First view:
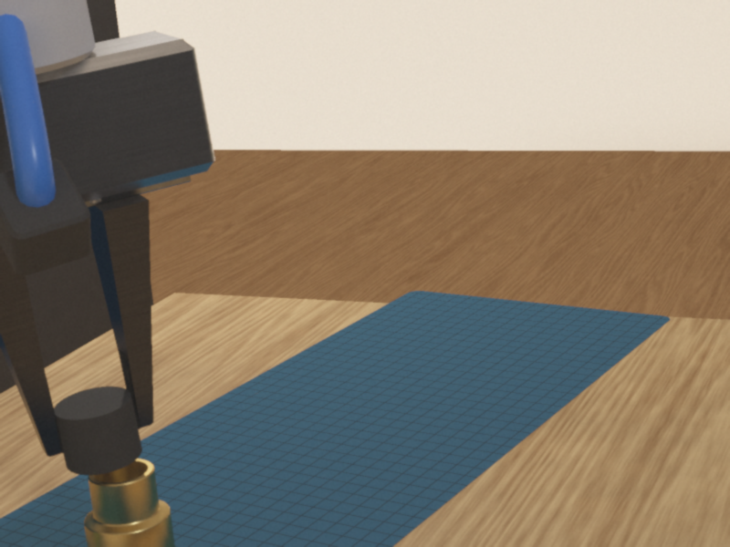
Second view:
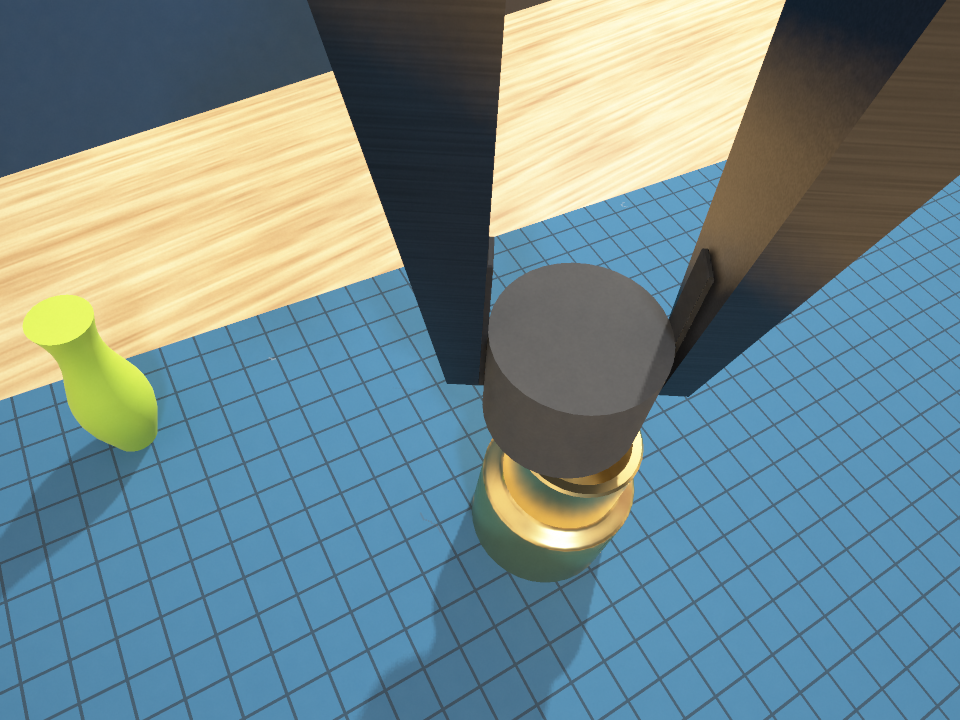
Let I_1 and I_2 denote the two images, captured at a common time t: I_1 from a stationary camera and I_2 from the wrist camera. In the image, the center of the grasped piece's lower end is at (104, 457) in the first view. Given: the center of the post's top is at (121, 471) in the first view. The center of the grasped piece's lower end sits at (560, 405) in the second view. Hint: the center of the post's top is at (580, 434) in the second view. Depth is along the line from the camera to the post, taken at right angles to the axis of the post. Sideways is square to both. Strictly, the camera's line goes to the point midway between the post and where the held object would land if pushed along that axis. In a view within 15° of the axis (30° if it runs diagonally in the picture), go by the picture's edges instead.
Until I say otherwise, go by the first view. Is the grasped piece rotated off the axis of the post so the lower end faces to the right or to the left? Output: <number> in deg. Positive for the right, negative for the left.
4

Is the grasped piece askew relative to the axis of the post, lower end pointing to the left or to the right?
Right

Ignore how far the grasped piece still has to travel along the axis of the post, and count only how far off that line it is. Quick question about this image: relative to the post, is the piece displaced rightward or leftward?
It's displaced leftward.

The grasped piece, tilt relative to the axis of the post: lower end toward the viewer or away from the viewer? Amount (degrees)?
Away, 2°
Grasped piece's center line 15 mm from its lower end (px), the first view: (97, 428)
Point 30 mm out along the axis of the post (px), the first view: (112, 410)
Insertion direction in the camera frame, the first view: [0.08, 0.96, 0.27]
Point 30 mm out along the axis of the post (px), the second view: (617, 362)
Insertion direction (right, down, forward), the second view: [-0.11, 0.56, 0.82]
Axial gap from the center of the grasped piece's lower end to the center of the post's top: 8 mm
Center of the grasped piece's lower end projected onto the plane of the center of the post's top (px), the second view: (553, 421)
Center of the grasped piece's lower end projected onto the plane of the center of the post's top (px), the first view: (106, 472)

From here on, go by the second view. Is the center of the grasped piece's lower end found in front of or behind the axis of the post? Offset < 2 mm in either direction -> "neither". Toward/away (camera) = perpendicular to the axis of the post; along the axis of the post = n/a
neither
